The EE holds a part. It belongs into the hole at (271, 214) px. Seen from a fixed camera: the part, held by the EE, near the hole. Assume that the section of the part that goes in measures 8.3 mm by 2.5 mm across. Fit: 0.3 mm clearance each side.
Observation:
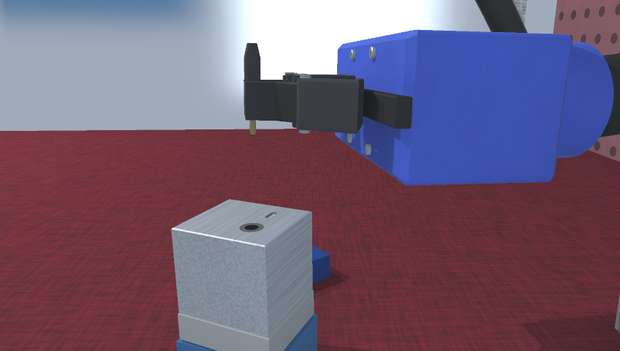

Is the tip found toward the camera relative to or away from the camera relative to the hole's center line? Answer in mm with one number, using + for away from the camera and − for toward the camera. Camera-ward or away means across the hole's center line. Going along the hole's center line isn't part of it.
-9
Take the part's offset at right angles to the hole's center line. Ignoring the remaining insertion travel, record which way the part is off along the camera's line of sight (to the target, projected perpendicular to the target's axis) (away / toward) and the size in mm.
Toward, 9 mm
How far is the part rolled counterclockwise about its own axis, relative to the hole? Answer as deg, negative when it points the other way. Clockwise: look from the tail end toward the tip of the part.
+34
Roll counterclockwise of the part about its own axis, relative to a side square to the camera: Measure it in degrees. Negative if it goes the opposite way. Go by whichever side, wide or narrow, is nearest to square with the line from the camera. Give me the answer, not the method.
+2
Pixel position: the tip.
(252, 133)
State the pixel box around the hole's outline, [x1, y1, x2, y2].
[265, 211, 276, 217]
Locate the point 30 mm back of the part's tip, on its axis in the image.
(252, 65)
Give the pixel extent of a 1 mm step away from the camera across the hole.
0.7
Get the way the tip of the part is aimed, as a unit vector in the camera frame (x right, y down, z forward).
[-0.02, 0.97, 0.23]
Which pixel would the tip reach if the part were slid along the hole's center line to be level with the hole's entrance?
(256, 221)
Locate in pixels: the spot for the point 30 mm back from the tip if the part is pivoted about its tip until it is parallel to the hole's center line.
(250, 65)
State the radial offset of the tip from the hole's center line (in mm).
11 mm
